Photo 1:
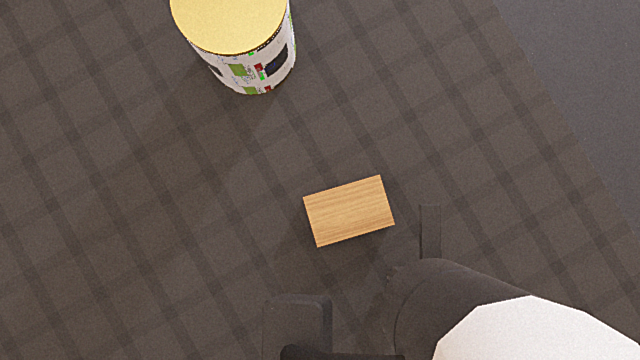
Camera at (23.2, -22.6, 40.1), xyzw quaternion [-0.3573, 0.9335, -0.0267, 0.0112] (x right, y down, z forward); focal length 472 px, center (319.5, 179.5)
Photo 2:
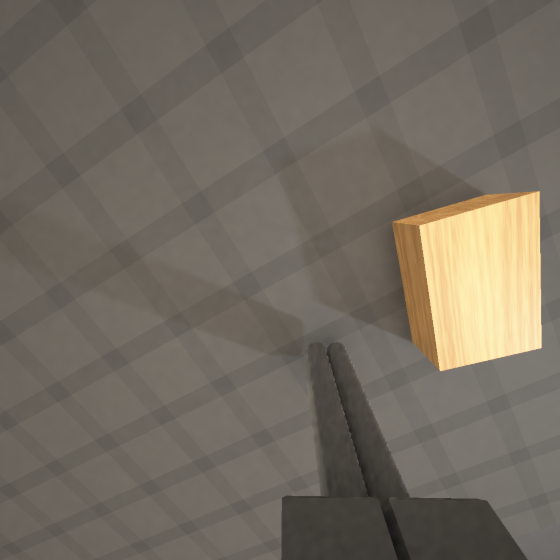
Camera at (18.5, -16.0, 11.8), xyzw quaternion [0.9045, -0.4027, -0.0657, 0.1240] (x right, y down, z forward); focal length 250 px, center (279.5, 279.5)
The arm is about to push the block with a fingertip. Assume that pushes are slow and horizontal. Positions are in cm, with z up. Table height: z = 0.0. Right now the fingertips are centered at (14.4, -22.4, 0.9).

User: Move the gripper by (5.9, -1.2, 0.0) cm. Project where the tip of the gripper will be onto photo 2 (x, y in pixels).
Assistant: (435, 294)

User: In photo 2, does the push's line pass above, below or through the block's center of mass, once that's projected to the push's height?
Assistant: Through it

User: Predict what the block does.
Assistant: It slides along with almost no turn.
